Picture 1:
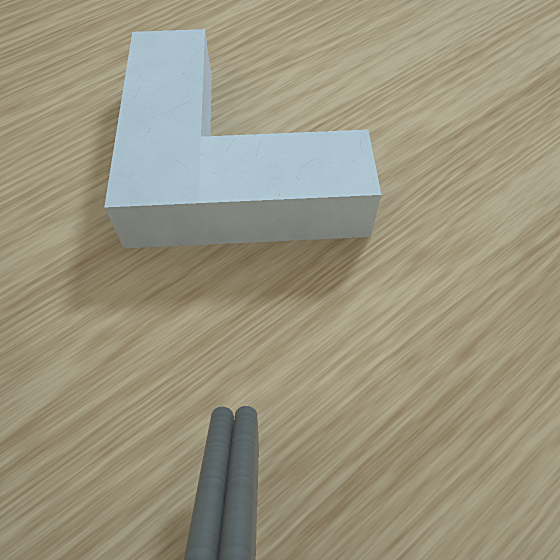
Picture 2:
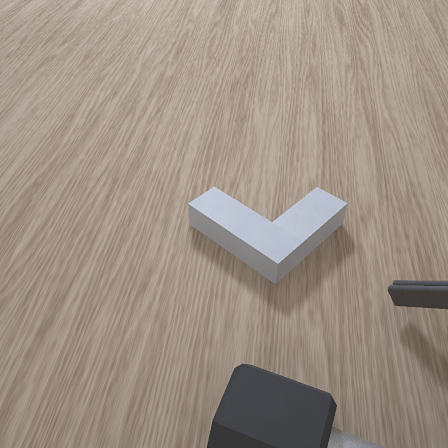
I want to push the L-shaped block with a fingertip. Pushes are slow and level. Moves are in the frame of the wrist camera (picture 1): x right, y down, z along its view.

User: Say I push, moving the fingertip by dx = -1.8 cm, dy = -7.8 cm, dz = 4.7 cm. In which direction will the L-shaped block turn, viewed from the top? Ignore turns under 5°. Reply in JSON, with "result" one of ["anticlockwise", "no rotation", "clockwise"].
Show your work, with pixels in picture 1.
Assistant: The push goes from [235, 432] to [191, 145].
In picture 1, it goes mostly up.
The center of mass is at [211, 151]. Projected to the push's height, it's at [210, 143].
The push's line passes left of the center of mass.
Pushing up, left of the center of mass, turns it clockwise.
Answer: {"result": "clockwise"}
